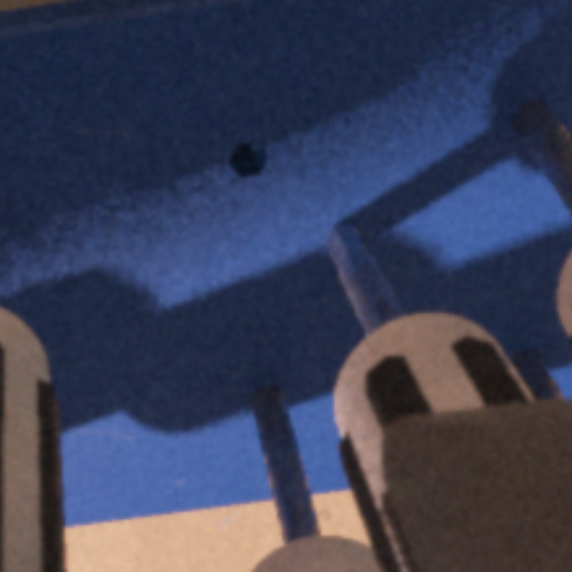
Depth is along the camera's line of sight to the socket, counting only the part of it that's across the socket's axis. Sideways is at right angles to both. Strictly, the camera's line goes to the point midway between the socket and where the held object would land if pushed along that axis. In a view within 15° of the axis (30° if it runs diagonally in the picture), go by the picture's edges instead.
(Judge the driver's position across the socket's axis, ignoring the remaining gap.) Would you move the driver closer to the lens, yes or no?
Yes
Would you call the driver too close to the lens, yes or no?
No
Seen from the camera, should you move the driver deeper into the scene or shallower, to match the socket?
Shallower
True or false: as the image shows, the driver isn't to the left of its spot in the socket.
True
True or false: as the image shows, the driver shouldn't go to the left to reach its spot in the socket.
False
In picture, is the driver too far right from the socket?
Yes
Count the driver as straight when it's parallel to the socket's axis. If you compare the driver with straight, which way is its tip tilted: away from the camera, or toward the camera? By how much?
Away from the camera, 6 degrees
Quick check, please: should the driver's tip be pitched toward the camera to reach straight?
Yes
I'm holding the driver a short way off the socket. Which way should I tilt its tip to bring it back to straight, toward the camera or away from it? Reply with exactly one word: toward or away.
toward
